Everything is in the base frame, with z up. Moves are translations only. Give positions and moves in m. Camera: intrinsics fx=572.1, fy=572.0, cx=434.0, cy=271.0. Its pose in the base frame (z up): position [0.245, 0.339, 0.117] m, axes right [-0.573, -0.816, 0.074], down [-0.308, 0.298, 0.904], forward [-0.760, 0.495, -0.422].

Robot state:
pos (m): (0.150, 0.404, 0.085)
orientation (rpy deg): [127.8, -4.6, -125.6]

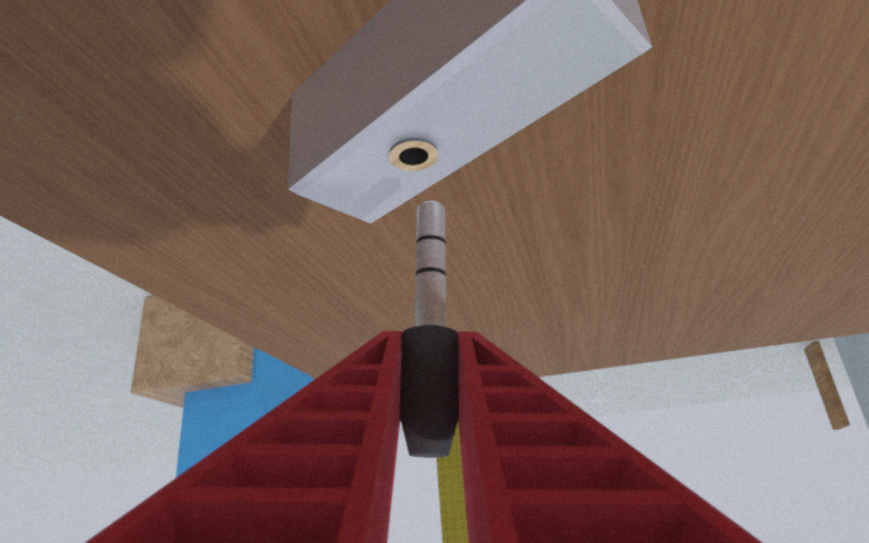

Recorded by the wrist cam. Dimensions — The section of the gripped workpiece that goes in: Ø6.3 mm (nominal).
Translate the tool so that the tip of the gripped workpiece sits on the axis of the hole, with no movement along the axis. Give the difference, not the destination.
(0.001, 0.003, 0.000)

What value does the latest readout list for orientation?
[127.8, -4.6, -125.6]
